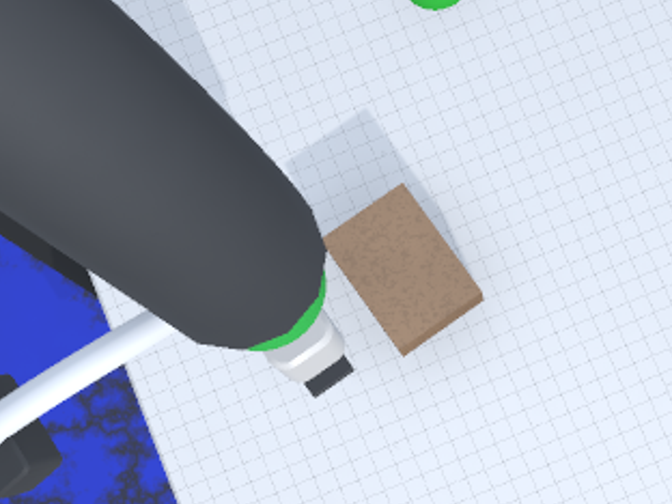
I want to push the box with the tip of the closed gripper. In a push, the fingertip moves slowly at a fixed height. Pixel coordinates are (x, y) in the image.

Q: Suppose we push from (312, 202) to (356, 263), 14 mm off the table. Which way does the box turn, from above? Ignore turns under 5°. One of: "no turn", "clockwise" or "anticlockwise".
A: anticlockwise
